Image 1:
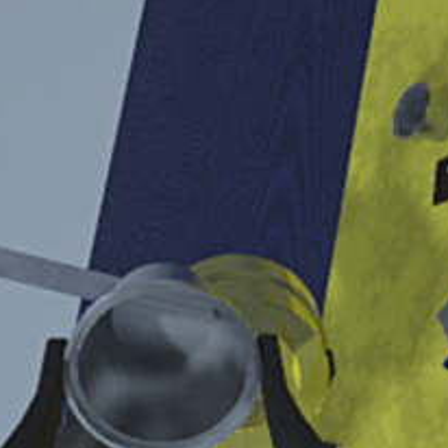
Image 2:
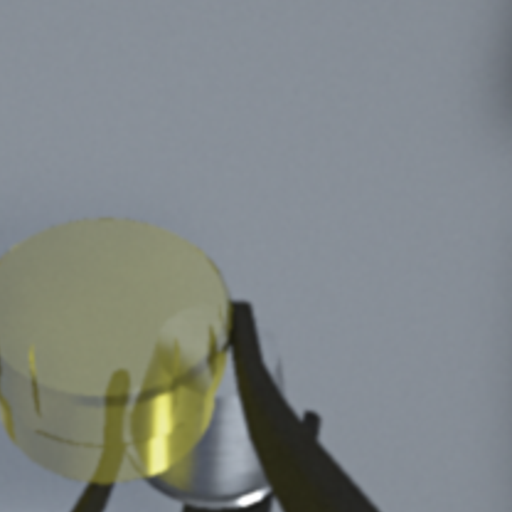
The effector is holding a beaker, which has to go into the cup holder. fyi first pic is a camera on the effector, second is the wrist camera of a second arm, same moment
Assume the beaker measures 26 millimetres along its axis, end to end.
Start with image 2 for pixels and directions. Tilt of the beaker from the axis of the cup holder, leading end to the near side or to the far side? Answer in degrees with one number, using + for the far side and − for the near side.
0
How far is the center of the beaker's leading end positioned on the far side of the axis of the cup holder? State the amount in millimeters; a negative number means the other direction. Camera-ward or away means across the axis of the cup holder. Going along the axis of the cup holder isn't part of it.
13.2
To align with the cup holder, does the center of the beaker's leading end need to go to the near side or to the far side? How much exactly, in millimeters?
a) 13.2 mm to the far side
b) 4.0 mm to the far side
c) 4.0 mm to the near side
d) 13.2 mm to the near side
d
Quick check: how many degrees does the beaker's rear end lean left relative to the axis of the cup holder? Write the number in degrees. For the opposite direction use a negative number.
0
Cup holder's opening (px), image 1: (241, 381)
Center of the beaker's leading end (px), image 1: (163, 314)
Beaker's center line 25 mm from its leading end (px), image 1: (162, 371)
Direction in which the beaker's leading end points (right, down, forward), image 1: [-0.04, -0.41, 0.91]
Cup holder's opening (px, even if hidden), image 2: (105, 391)
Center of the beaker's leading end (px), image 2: (217, 348)
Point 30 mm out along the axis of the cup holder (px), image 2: (108, 485)
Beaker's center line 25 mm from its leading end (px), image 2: (210, 427)
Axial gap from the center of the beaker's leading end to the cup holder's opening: 2.2 mm
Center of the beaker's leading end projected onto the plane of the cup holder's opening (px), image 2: (218, 340)
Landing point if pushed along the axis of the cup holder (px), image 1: (163, 310)
